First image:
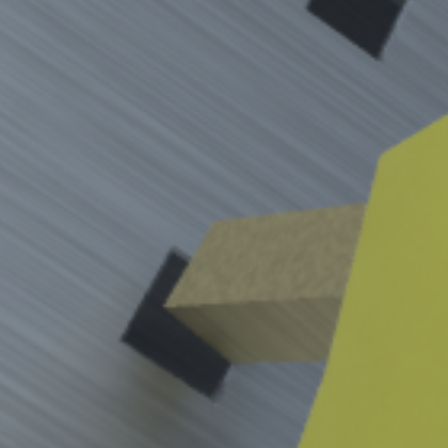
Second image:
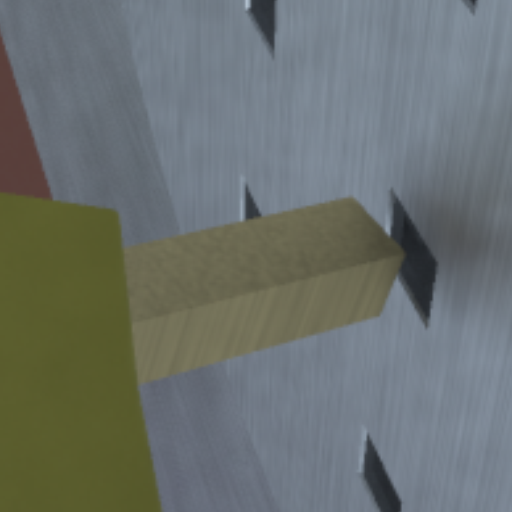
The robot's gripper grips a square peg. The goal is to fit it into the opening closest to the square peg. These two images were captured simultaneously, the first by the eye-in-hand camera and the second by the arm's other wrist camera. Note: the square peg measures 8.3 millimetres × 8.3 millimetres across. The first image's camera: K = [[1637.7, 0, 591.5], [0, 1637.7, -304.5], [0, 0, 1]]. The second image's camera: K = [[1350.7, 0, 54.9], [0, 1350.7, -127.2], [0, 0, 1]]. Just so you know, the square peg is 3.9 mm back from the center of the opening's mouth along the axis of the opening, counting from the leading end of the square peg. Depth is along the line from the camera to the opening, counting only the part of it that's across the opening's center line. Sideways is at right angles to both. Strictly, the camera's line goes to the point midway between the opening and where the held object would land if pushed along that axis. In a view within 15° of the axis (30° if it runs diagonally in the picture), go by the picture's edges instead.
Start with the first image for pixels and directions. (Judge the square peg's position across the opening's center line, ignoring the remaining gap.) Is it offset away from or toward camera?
Away

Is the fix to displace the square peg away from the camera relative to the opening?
No

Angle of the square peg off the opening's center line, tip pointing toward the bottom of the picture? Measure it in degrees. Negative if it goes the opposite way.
-20

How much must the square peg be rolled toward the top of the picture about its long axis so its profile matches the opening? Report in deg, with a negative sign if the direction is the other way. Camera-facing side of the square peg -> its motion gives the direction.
2
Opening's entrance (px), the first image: [194, 322]
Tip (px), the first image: [222, 291]
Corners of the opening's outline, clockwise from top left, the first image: [174, 250], [260, 307], [216, 398], [125, 339]
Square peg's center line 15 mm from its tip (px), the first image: [329, 283]
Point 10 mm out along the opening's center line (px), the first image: [248, 275]
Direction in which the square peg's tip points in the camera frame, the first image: [-0.72, 0.28, 0.64]
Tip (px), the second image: [366, 255]
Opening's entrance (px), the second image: [408, 257]
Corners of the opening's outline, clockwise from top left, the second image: [391, 191], [435, 263], [426, 325], [384, 252]
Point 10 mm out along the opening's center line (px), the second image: [314, 281]
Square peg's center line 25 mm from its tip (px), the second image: [155, 309]
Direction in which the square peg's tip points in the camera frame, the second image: [0.87, -0.06, 0.49]
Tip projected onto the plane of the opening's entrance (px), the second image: [402, 246]
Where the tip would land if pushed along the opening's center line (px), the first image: [202, 309]
